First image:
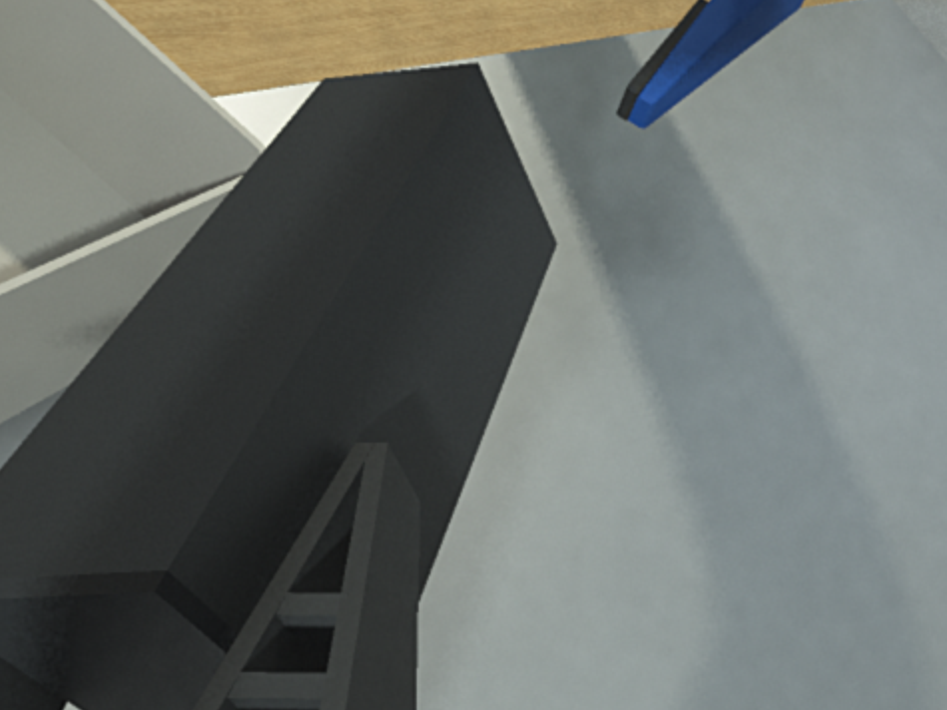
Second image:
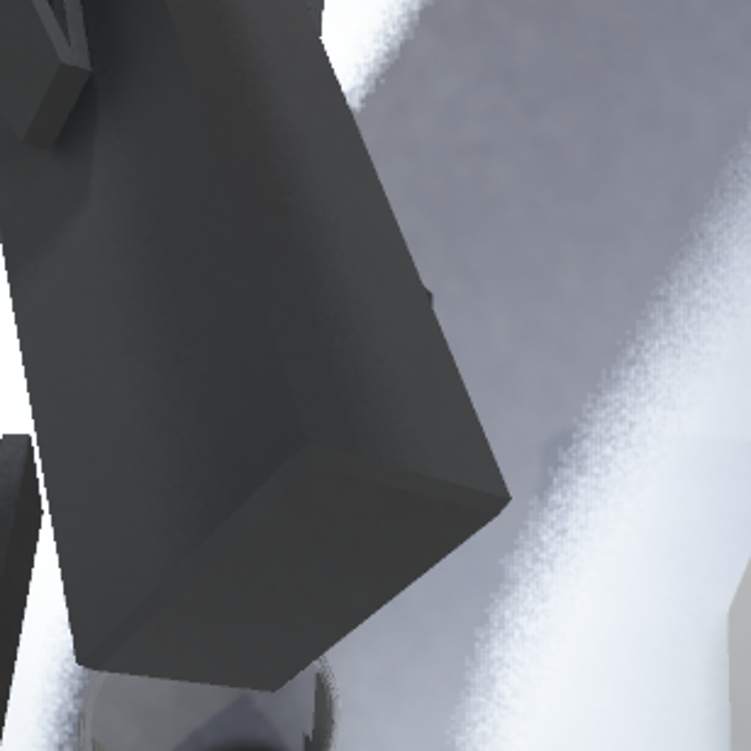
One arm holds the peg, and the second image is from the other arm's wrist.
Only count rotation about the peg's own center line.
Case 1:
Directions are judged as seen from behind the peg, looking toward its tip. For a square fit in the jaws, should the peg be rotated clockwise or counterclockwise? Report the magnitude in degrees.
6 deg clockwise

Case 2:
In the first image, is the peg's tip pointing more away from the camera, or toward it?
Away

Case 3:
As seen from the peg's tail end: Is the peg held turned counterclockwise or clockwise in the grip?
Counterclockwise

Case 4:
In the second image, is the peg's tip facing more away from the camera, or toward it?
Toward

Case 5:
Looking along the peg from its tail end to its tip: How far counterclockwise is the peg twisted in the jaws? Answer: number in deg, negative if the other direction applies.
+6

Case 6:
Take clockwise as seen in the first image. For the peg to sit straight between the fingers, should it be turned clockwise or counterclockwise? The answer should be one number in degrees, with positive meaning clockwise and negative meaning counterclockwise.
+6
